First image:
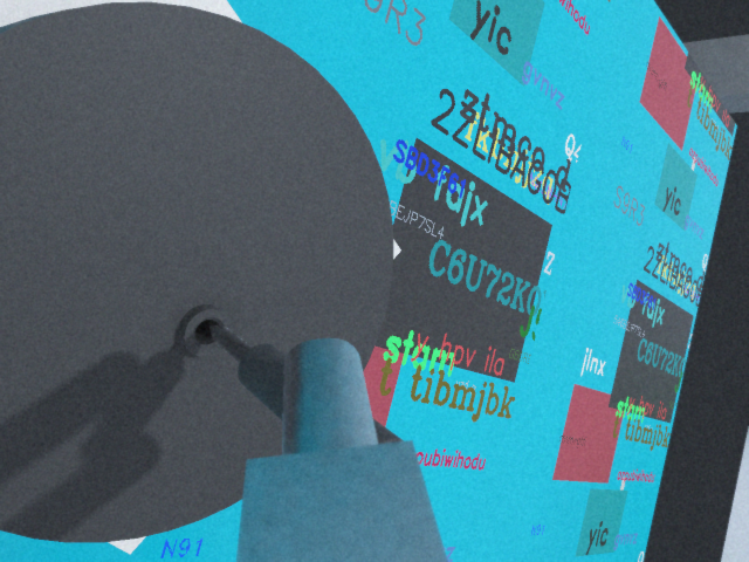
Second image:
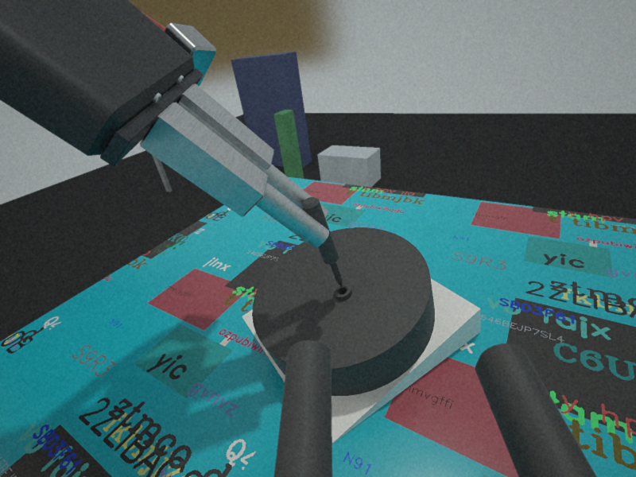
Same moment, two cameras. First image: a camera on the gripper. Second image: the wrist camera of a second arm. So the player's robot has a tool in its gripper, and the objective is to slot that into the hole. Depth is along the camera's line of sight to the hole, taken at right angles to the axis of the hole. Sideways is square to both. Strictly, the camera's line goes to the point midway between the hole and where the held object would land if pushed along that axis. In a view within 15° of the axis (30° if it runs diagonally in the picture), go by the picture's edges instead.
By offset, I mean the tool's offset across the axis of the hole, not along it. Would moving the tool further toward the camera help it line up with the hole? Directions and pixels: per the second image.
Yes
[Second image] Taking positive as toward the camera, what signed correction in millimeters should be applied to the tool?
+2 mm
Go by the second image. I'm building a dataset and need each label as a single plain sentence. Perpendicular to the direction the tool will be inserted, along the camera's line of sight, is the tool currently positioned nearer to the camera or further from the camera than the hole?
It is positioned further from the camera.
